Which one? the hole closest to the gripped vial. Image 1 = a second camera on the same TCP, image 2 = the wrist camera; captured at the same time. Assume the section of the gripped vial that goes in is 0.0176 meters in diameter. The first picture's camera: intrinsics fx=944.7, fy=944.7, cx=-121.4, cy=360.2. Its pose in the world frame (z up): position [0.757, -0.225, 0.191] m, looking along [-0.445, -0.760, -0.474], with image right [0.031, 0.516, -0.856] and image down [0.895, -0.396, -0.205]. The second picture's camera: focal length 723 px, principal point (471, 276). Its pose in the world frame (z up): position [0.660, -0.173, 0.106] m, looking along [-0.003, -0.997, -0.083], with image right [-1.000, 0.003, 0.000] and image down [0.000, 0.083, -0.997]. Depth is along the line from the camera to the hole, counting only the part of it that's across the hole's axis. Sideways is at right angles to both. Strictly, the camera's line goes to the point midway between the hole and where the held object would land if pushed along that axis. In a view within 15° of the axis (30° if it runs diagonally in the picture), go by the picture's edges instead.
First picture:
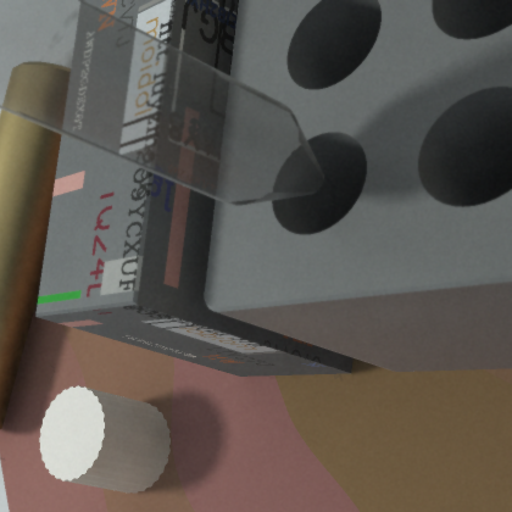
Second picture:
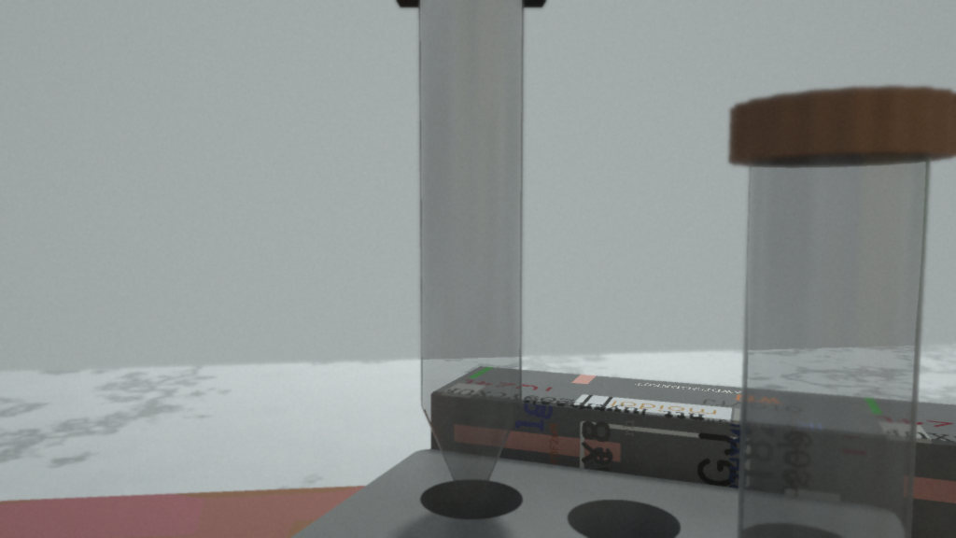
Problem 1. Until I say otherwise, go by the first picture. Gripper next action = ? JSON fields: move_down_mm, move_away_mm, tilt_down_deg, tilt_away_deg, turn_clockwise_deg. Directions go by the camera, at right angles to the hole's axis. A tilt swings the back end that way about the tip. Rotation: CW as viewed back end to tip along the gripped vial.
{"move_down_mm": -0.1, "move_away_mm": 0.0, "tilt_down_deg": 0, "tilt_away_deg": 0, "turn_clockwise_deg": 0}
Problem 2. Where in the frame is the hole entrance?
(317, 183)
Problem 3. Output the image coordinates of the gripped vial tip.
(312, 182)
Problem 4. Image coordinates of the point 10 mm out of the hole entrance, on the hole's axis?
(278, 165)
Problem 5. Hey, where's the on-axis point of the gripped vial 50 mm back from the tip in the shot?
(94, 79)
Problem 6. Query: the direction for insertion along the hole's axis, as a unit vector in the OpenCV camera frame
[0.86, 0.21, 0.47]
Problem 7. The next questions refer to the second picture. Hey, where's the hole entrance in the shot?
(471, 498)
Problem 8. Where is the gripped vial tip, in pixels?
(471, 491)
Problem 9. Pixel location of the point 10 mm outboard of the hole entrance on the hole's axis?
(471, 442)
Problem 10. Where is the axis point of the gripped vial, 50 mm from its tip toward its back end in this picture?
(471, 206)
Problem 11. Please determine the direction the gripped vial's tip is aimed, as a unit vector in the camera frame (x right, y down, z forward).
[0.00, 1.00, 0.09]
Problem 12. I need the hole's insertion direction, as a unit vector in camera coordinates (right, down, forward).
[0.00, 1.00, 0.08]
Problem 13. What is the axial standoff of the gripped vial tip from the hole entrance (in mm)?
1.1 mm
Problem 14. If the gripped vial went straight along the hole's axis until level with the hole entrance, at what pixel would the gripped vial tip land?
(471, 497)
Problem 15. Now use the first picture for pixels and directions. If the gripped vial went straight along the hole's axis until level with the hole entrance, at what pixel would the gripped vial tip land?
(316, 184)
